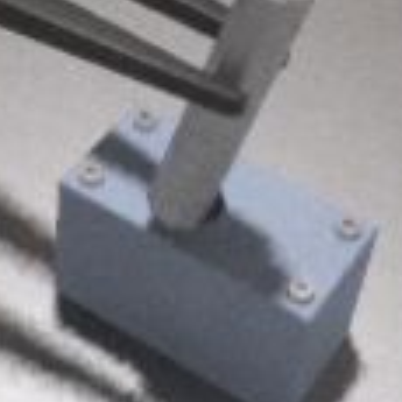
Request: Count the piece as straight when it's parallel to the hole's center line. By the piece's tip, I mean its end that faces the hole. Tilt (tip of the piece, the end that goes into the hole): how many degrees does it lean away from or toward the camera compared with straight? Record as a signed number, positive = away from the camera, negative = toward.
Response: -5°

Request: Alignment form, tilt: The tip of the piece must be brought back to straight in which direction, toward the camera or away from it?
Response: The tip must be brought back 5° away from the camera.

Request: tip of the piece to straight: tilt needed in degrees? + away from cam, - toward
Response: +5°

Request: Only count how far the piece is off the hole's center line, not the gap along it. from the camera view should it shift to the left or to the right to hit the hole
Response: to the right

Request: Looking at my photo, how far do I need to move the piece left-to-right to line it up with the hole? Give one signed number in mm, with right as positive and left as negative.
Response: +4.3 mm

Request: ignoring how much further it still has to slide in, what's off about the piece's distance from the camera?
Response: it's too close

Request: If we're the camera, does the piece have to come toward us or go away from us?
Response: away from us

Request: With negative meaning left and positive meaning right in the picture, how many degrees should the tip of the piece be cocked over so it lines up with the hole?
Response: 14°
